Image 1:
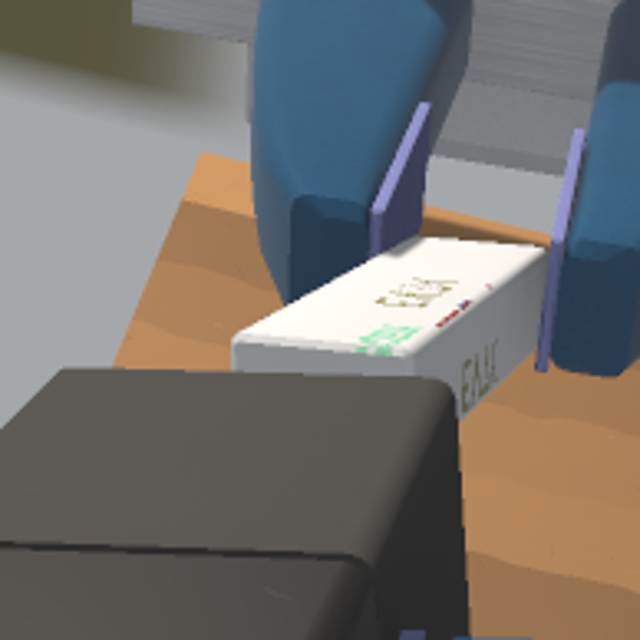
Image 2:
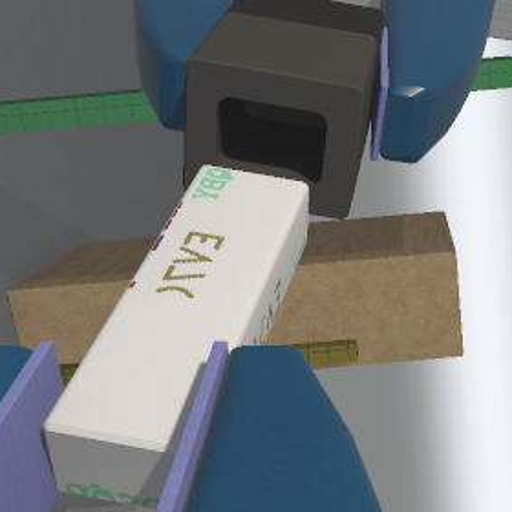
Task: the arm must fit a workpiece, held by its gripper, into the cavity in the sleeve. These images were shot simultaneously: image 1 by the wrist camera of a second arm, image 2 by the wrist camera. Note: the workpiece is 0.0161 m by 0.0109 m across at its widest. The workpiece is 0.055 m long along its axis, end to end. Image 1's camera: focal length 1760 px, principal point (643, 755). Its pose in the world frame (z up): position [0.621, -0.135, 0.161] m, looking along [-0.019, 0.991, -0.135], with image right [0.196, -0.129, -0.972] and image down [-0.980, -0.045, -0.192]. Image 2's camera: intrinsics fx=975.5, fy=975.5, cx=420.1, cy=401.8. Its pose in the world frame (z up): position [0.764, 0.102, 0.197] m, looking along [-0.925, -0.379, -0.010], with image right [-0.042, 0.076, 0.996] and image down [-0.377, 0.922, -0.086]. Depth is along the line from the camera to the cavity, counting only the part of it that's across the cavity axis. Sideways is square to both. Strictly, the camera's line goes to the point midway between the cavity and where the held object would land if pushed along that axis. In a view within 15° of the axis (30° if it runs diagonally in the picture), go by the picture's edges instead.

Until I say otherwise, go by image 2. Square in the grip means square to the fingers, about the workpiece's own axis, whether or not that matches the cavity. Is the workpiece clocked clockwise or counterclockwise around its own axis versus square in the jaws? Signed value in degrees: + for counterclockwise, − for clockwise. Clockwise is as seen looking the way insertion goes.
-6

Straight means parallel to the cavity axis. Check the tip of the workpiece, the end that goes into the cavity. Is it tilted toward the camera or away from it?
Toward the camera

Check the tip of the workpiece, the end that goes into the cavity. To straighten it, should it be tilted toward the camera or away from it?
Away from it

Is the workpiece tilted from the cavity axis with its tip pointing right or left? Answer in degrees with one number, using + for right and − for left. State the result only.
2

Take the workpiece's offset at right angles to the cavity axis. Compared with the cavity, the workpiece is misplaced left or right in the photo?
Right

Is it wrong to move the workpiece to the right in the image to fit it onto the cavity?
Yes

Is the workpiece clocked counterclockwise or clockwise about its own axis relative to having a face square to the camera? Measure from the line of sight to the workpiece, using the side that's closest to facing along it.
Counterclockwise

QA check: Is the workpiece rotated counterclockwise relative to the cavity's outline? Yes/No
Yes

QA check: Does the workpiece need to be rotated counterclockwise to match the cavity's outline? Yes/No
No
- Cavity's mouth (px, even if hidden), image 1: (270, 525)
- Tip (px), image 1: (320, 406)
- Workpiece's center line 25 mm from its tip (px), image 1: (403, 345)
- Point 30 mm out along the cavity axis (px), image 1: (356, 378)
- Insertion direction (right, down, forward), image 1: [-0.08, 0.54, -0.84]
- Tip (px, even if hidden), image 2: (255, 203)
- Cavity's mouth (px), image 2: (270, 142)
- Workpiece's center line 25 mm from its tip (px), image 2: (204, 305)
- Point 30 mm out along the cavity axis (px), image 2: (235, 220)
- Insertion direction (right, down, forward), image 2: [0.04, -0.59, 0.81]
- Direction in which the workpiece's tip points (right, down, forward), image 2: [0.14, -0.67, 0.72]
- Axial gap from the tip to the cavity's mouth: 23.5 mm
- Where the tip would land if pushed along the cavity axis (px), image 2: (280, 144)
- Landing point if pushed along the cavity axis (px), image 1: (247, 525)
